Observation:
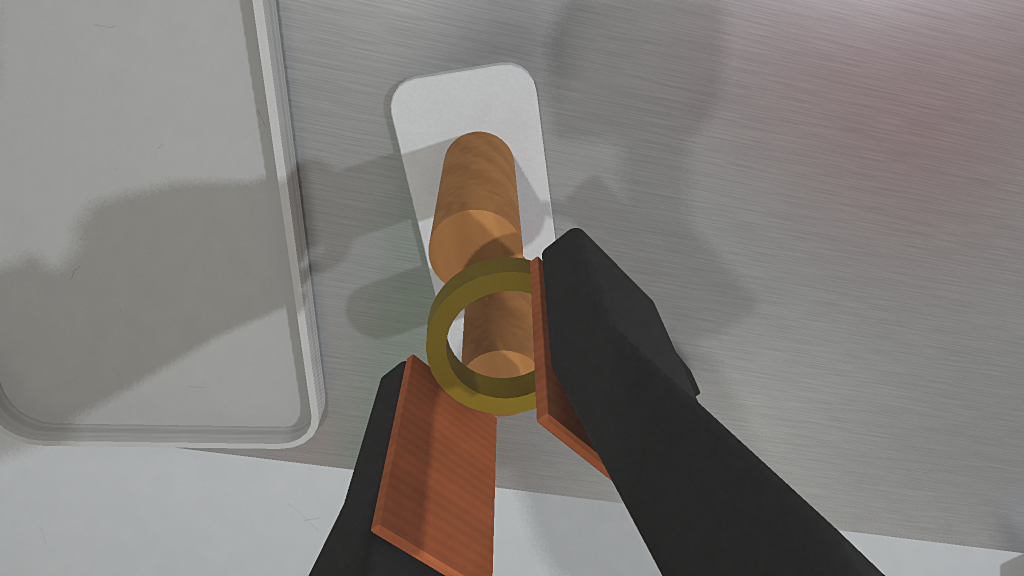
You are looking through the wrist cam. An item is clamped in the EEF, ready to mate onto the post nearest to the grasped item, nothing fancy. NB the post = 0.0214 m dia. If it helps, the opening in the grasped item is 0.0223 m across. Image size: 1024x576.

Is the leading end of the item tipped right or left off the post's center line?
left

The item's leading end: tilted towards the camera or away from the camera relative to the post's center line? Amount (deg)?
5 degrees away

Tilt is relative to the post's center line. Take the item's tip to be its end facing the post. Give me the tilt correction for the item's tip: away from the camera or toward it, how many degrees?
Toward the camera, 5°

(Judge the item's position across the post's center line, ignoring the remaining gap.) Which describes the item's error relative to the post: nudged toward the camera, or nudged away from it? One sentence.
It's nudged away from the camera.

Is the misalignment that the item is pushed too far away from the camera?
Yes
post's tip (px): [475, 253]
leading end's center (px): [505, 328]
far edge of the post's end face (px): [476, 294]
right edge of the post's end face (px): [523, 253]
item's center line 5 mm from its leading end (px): [507, 341]
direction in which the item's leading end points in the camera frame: [-0.08, -0.42, 0.90]
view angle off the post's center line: 27 degrees

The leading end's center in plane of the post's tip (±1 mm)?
no
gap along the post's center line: 0.0281 m
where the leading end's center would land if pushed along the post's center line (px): [502, 258]
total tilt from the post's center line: 6 degrees
